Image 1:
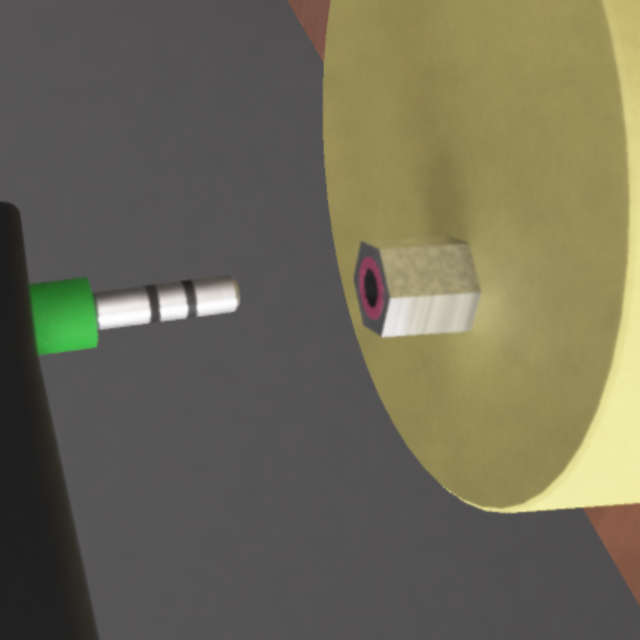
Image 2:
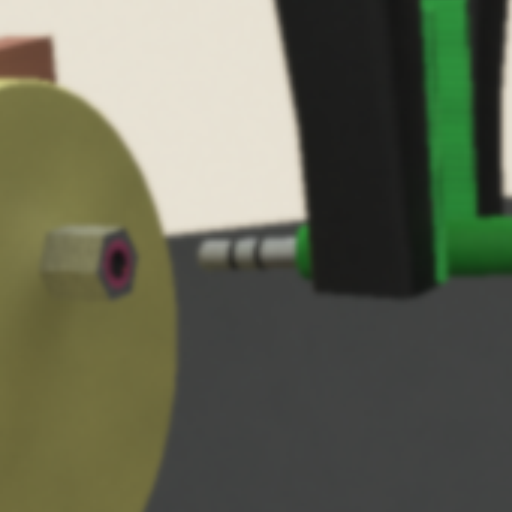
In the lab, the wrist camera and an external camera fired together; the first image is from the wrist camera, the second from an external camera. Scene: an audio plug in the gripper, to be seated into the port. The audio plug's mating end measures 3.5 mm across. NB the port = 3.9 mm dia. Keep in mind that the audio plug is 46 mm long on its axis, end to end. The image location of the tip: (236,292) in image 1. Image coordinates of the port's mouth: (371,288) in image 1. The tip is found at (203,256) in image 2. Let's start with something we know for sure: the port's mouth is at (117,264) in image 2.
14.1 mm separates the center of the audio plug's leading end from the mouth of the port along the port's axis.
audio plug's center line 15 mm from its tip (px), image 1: (80,313)
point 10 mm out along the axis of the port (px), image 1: (270,294)
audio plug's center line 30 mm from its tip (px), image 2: (433,248)
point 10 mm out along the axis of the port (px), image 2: (186,266)
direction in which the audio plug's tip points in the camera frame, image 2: [-0.81, 0.05, 0.58]
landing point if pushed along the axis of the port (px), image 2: (106,253)
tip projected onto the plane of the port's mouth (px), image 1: (381,283)

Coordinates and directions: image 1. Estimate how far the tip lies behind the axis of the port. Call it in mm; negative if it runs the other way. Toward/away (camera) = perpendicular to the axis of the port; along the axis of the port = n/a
-2.9

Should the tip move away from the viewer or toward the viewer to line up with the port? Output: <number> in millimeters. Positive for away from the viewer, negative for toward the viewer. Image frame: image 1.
2.9

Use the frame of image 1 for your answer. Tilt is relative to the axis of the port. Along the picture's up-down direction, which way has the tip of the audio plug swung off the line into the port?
Upward

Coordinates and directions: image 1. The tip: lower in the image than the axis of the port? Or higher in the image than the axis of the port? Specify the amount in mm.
higher, 0.4 mm

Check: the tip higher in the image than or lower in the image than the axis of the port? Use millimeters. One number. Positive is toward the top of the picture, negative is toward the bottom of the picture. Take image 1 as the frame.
0.4

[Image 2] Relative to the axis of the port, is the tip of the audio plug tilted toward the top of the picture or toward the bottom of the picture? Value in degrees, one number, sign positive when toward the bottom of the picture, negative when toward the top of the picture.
3.0
